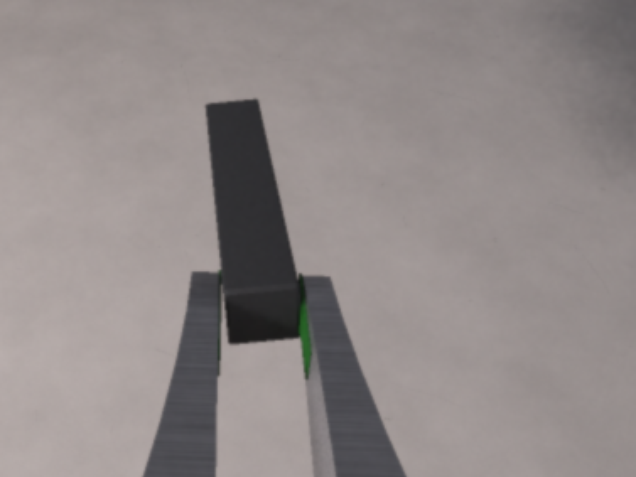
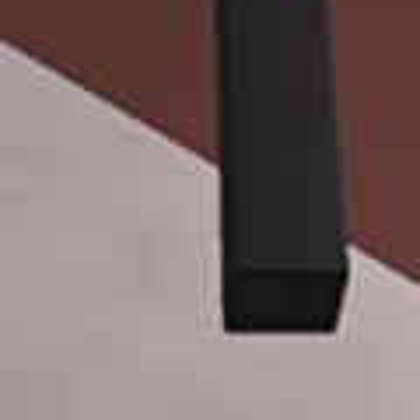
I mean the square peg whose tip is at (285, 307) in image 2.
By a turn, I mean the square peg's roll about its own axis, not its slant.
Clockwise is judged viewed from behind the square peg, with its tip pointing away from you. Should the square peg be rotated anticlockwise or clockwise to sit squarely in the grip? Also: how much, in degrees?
clockwise, 6°
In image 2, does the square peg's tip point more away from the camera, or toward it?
toward
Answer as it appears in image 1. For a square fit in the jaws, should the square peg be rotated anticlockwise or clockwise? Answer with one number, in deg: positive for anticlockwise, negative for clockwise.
-6
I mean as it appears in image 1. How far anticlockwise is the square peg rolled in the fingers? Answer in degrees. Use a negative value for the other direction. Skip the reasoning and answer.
6
